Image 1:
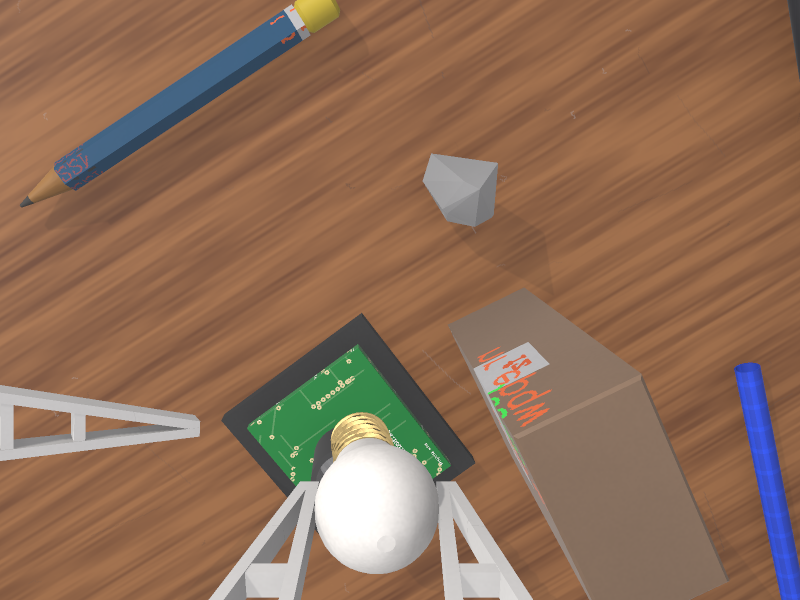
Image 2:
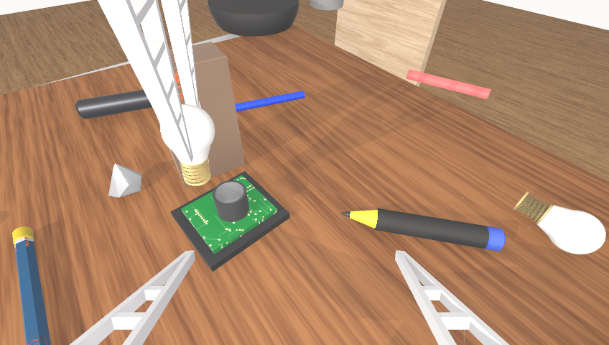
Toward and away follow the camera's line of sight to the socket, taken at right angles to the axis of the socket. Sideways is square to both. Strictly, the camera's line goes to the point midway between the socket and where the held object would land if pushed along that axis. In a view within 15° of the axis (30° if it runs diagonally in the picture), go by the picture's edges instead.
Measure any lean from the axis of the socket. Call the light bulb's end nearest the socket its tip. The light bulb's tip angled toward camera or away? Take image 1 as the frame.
toward

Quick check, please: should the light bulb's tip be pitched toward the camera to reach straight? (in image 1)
No

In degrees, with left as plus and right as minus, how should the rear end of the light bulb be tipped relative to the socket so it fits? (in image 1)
+6°

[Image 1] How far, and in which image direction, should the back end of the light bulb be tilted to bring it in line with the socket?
6° to the left

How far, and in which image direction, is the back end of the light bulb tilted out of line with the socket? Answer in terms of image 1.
6° to the right

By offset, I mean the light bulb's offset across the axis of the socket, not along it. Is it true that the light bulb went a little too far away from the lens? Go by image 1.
No

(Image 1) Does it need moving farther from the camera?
Yes.

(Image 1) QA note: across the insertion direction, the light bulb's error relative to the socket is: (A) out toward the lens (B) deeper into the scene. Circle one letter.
A

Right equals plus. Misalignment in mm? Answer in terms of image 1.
3.0 mm
